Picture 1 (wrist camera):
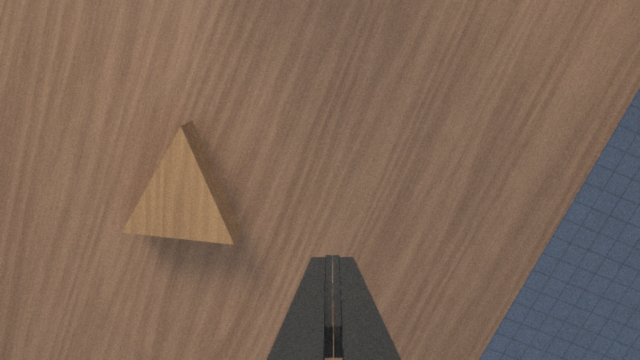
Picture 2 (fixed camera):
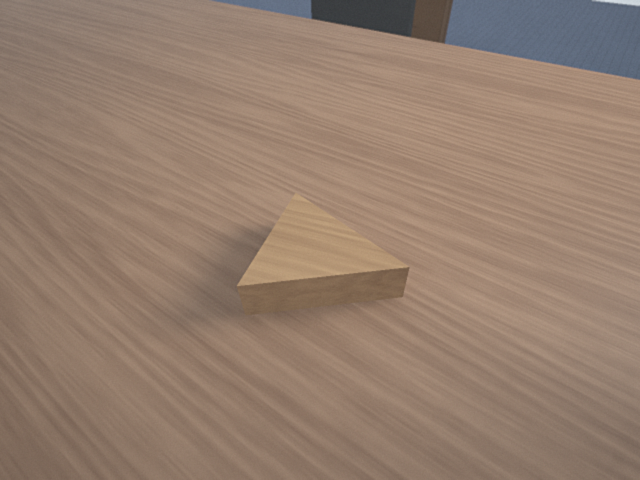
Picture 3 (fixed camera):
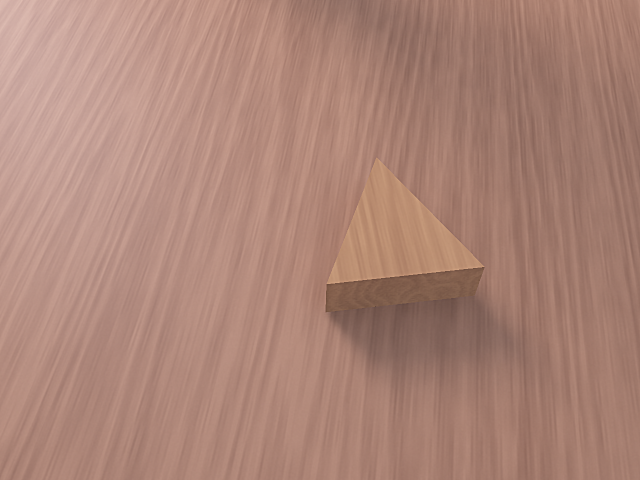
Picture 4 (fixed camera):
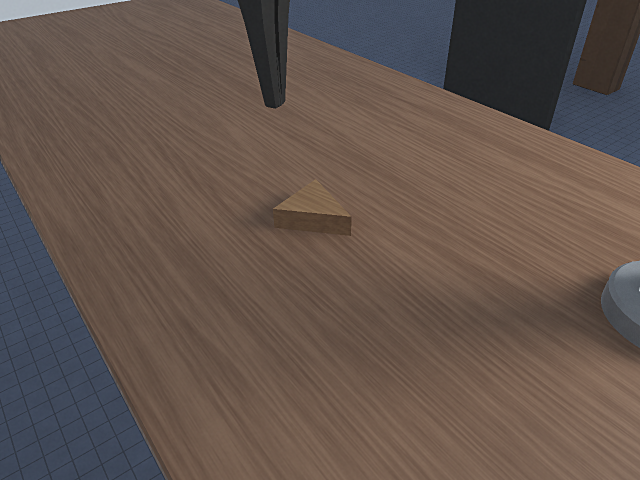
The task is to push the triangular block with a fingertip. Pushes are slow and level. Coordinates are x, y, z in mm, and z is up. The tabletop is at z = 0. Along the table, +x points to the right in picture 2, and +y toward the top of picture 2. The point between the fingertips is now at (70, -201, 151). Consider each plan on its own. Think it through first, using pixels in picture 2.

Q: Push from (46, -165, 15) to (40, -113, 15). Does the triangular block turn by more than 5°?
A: Center of mass: (314, 259)
Path: (266, 359) to (264, 253)
Looking along the push, its line passes 23 mm left of the center of mass.
Pushing on the left turns it clockwise.
Answer: Yes

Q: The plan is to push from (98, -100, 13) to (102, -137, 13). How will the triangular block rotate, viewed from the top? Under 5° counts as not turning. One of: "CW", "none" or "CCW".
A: Center of mass: (314, 259)
Path: (386, 234) to (408, 297)
Looking along the push, its line passes 36 mm left of the center of mass.
Pushing on the left turns it clockwise.
Answer: CW

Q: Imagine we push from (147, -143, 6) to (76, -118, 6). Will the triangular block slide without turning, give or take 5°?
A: Center of mass: (314, 259)
Path: (515, 317) to (342, 273)
The line of the push goes through the center of mass.
That leaves almost no lever to turn it.
Answer: Yes

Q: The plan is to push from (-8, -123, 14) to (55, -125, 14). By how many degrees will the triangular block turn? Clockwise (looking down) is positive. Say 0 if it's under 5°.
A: Center of mass: (314, 259)
Path: (154, 272) to (295, 275)
Looking along the push, its line passes 12 mm right of the center of mass.
Pushing on the right turns it counterclockwise.
Answer: -21

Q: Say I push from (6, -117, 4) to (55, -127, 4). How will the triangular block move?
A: Center of mass: (314, 259)
Path: (195, 276) to (297, 292)
Looking along the push, its line passes 15 mm right of the center of mass.
Pushing on the right turns it counterclockwise.
Answer: It slides, and turns counterclockwise by about 25° (seen from above).

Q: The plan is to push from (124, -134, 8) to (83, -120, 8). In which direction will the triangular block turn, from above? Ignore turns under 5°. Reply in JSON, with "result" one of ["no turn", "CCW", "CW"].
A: Center of mass: (314, 259)
Path: (457, 298) to (359, 273)
Looking along the push, its line passes 1 mm right of the center of mass.
That leaves almost no lever to turn it.
Answer: {"result": "no turn"}
